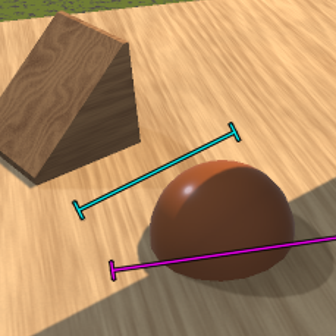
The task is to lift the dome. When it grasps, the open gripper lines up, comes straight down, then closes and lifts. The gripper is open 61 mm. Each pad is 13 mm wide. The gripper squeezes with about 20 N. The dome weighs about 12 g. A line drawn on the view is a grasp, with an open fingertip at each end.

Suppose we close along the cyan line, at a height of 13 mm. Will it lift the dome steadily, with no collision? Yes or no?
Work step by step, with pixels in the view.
Open fingertips: (78, 210) and (234, 132)
Way in: clear.
Between the pads: nothing. They close 1 mm to the side of it.
Answer: No
